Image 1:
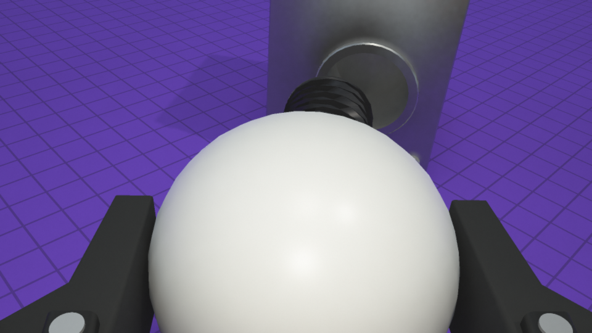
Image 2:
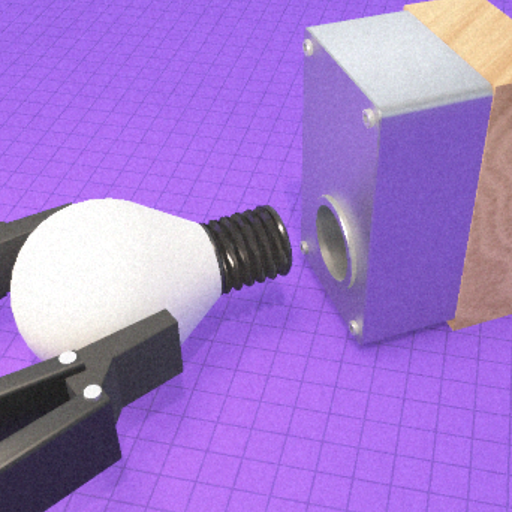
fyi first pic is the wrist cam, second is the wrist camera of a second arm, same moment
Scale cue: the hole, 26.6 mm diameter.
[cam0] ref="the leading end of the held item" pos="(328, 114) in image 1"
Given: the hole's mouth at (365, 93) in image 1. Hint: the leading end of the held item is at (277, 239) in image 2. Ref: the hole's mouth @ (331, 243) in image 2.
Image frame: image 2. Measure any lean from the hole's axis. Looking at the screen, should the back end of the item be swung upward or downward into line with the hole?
upward
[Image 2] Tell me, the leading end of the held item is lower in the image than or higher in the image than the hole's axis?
higher
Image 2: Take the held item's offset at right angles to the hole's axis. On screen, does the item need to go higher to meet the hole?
No
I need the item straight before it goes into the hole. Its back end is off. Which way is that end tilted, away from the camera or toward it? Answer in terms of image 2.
Toward the camera.
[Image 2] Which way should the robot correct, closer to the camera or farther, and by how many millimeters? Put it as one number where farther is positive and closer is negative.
-6.8 mm
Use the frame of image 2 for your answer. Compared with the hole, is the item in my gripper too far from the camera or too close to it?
It's too far from the camera.
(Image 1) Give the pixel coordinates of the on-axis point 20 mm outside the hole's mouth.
(357, 124)
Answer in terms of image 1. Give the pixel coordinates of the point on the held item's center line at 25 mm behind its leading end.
(320, 162)
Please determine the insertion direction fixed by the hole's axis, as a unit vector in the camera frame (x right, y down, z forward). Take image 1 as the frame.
[0.22, -0.55, 0.80]
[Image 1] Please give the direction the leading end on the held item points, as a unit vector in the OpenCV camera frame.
[0.13, -0.56, 0.82]
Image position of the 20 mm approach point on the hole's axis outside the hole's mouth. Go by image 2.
(275, 256)
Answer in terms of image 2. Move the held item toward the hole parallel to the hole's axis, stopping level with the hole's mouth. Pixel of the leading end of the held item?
(321, 228)
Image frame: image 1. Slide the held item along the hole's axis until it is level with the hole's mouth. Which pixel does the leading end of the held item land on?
(337, 90)
